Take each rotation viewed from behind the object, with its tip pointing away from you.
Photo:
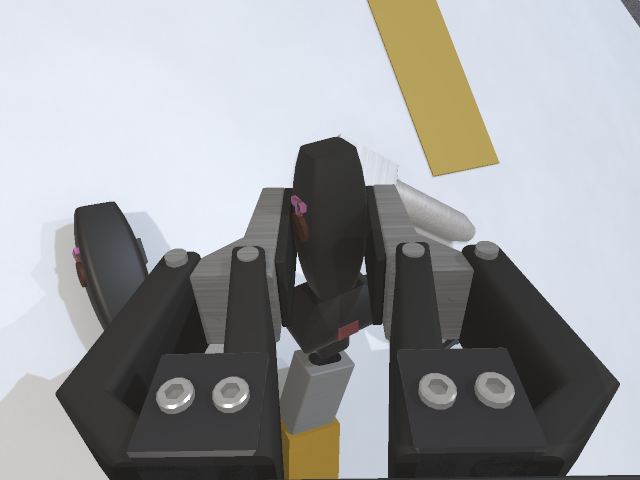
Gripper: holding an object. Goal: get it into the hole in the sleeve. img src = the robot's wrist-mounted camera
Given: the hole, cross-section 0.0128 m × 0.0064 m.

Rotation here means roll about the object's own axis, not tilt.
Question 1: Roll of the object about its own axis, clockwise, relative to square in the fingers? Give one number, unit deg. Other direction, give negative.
-30
